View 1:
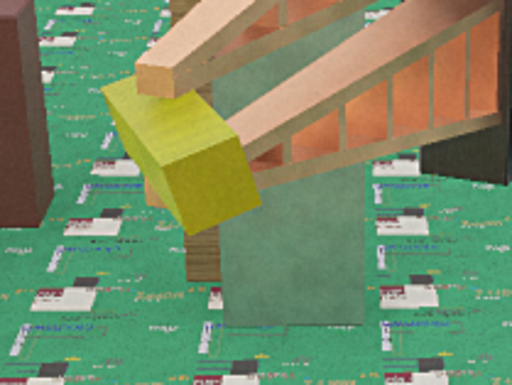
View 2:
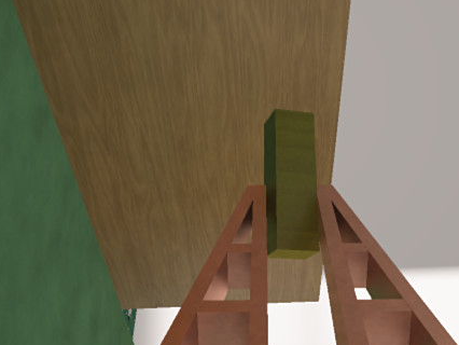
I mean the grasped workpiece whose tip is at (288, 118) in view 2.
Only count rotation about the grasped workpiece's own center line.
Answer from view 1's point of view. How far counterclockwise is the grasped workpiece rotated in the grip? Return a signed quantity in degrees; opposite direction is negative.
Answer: 16
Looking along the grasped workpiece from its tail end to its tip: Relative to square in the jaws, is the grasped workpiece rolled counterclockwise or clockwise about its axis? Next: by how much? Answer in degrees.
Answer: clockwise, 16°
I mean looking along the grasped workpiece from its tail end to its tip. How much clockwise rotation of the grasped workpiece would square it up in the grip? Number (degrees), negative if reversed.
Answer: -16
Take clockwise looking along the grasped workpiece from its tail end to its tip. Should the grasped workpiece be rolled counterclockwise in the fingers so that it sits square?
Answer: yes
